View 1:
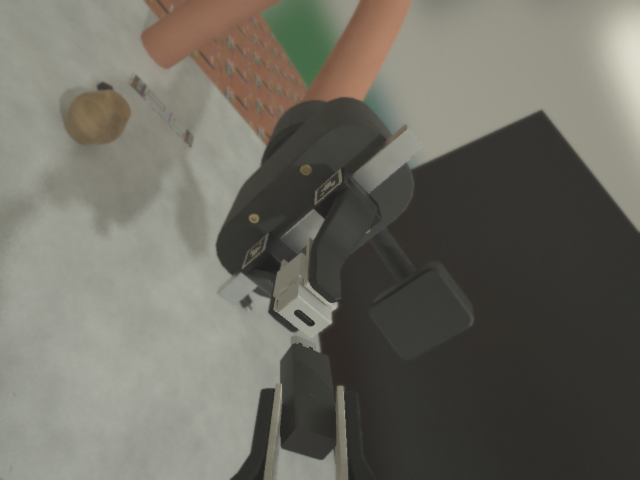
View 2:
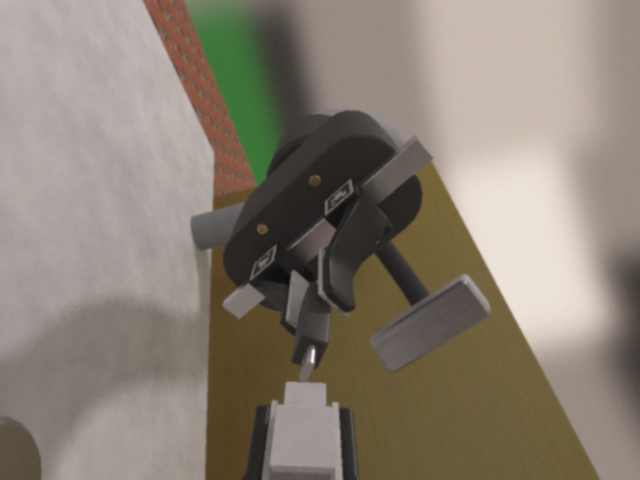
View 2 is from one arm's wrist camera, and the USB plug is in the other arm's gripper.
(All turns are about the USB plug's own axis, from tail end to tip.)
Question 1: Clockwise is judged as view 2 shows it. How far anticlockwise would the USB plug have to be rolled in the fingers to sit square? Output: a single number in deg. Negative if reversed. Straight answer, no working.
-29

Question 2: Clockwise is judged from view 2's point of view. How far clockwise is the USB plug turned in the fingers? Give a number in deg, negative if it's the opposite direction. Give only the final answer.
-29

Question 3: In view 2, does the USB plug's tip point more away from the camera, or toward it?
toward

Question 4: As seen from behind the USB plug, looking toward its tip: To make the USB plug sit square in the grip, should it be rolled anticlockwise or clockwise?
anticlockwise
